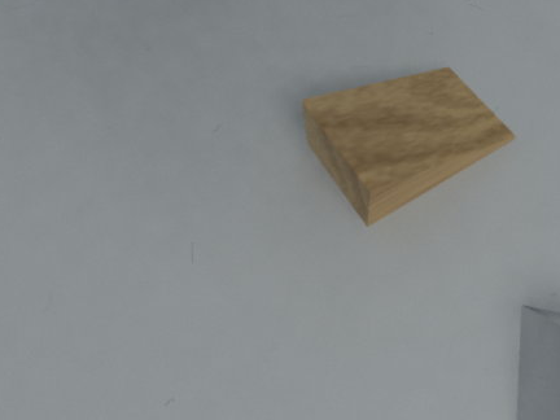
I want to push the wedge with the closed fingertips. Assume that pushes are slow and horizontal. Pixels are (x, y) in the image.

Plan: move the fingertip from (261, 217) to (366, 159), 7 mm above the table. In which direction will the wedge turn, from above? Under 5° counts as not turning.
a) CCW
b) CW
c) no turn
c
